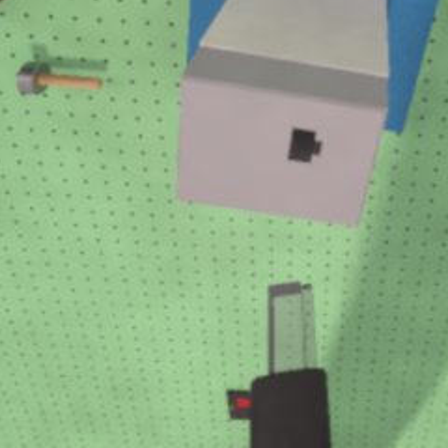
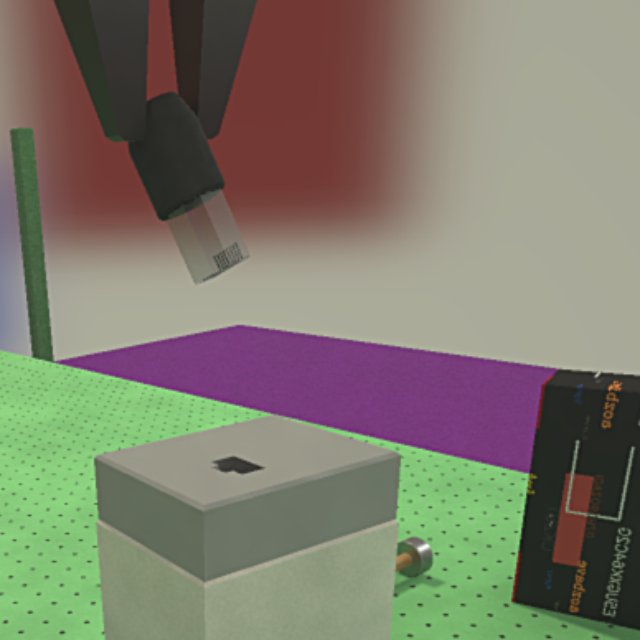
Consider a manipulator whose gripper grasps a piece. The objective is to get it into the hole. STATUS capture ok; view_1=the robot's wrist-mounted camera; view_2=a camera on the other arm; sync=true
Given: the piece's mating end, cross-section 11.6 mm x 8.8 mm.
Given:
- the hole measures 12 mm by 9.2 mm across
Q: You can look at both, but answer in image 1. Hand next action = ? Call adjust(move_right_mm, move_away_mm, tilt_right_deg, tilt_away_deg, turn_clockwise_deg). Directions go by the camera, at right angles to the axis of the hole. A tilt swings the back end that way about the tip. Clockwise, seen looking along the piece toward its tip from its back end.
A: adjust(-2.8, -1.6, -13, -23, 11)
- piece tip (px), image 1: [286, 289]
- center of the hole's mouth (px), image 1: [301, 145]
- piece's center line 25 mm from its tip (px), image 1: [290, 442]
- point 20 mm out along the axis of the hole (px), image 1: [291, 198]
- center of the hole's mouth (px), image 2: [237, 465]
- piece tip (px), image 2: [222, 271]
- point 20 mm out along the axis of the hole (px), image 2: [237, 379]
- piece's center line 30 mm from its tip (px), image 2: [162, 134]
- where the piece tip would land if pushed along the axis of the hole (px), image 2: [224, 465]
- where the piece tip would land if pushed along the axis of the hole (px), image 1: [310, 151]
